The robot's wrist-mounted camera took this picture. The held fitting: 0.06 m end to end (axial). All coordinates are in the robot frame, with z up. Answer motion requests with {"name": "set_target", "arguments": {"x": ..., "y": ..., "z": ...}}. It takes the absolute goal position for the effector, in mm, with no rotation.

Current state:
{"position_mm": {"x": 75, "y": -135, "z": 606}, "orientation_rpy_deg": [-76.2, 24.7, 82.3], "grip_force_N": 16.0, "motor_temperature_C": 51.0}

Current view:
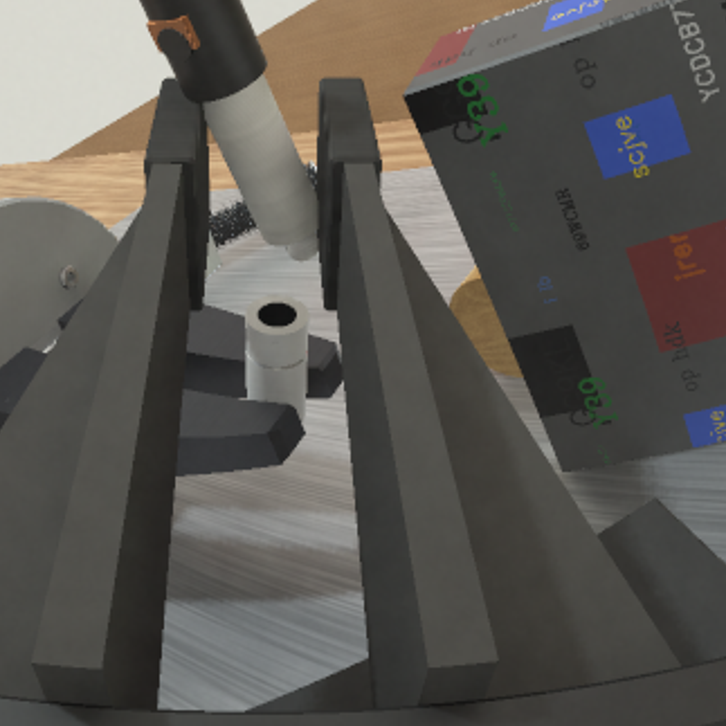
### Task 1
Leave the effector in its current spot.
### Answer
{"name": "set_target", "arguments": {"x": 75, "y": -135, "z": 606}}
